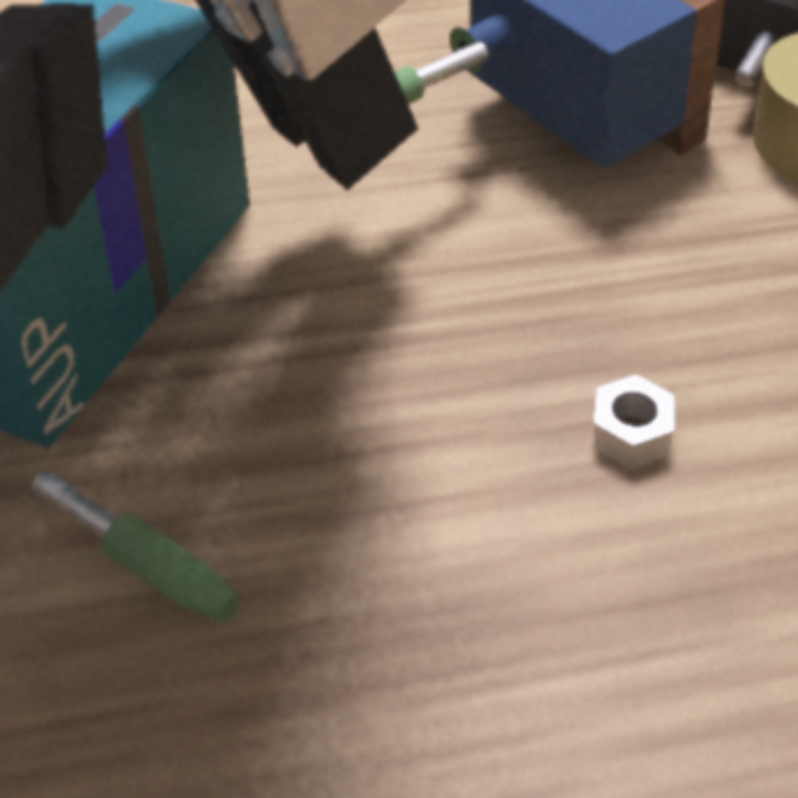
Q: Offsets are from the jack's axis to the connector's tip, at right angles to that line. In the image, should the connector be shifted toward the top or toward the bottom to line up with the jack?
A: Toward the top
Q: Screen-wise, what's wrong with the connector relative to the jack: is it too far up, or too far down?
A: It's too far down on the screen.
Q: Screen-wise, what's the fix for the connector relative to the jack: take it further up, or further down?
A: Take it further up on the screen.
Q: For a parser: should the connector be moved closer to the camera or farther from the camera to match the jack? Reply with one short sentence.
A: It should be moved farther from the camera.
